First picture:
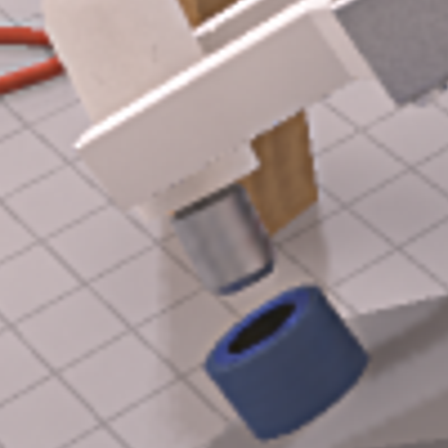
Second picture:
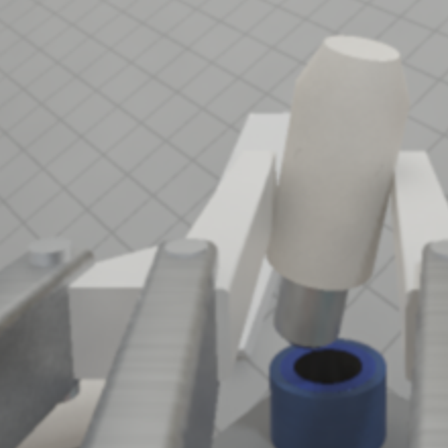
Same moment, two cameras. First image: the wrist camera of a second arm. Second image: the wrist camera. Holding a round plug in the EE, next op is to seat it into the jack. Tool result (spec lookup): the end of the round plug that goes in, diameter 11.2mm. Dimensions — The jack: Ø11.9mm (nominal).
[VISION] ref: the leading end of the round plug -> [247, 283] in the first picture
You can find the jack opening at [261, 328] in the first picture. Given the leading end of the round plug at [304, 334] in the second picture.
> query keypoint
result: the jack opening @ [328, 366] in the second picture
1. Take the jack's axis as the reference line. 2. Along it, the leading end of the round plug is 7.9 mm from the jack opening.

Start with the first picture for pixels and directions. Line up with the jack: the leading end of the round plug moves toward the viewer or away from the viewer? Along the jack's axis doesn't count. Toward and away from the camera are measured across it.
Away

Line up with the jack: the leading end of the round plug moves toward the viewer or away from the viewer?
Away

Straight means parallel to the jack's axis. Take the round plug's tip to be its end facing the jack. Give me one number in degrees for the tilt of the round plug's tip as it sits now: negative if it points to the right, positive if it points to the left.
+10°

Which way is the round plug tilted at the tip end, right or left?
Left

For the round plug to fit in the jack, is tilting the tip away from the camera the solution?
Yes

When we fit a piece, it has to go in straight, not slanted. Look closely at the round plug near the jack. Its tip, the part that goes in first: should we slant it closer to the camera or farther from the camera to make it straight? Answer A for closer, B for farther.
B

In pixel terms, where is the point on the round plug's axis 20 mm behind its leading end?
[181, 153]

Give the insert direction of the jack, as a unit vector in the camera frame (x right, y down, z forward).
[0.54, 0.78, 0.32]

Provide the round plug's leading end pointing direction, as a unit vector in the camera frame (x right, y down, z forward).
[0.43, 0.88, 0.18]

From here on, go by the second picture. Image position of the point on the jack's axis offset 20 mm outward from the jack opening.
[327, 255]

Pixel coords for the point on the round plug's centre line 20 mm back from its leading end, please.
[326, 226]

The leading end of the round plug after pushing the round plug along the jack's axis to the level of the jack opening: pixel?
[305, 378]

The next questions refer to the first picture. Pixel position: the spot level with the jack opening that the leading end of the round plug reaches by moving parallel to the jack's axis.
[280, 327]
